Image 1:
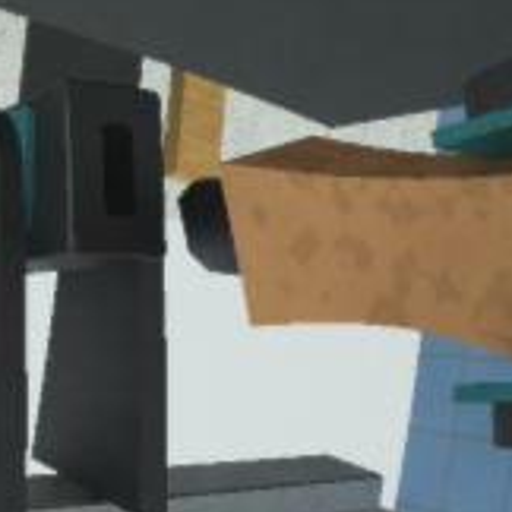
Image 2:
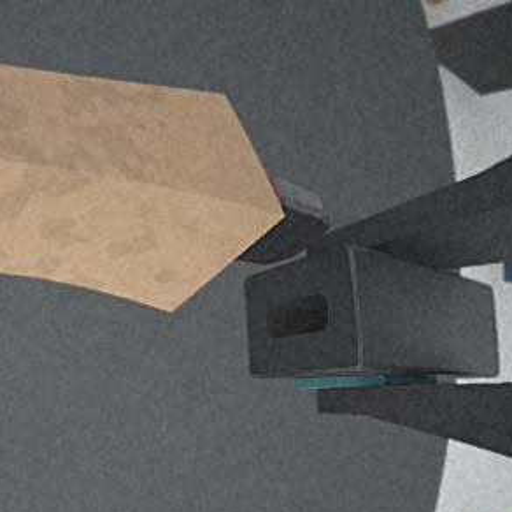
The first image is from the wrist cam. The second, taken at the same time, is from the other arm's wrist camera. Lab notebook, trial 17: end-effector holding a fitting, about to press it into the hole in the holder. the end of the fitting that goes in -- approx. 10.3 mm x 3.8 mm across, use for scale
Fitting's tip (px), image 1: (191, 223)
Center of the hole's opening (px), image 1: (118, 169)
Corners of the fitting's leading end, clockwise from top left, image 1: (175, 196), (193, 191), (205, 250), (188, 256)
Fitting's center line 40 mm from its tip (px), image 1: (479, 243)
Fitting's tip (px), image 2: (306, 234)
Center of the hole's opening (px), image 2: (295, 316)
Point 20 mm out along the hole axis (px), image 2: (148, 305)
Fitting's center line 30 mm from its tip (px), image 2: (54, 178)
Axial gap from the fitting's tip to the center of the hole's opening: 2.7 mm
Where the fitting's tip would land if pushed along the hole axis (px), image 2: (322, 238)
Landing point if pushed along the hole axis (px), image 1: (177, 226)

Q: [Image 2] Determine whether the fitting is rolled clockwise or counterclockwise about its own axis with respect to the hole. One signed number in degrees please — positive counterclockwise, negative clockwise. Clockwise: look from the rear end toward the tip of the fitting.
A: 18

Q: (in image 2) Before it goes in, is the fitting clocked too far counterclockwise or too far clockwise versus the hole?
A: counterclockwise

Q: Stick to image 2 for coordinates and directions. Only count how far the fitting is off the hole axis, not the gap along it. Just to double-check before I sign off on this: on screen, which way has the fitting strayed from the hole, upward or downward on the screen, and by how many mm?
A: Upward, 9.2 mm

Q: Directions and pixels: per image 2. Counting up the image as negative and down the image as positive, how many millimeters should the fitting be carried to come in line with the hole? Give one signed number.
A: +9.2 mm

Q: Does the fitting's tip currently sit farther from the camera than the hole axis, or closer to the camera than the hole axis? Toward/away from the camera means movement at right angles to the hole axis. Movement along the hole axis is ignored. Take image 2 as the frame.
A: Closer

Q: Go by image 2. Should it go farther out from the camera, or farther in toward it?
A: Farther out from the camera, 3.4 mm.

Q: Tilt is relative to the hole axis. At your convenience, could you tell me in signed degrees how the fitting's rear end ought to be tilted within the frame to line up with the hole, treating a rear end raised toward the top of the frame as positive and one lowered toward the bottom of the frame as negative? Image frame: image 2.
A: -2°

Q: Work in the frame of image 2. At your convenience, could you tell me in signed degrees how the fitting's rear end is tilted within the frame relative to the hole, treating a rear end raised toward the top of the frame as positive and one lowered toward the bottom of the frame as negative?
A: +2°

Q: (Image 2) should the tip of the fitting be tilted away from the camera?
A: no

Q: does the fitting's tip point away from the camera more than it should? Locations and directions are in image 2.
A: yes

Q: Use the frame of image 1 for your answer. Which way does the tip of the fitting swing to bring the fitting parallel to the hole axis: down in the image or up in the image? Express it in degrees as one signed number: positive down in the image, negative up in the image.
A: 7

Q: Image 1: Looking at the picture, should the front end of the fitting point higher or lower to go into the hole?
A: lower

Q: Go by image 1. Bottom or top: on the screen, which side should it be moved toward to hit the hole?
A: top
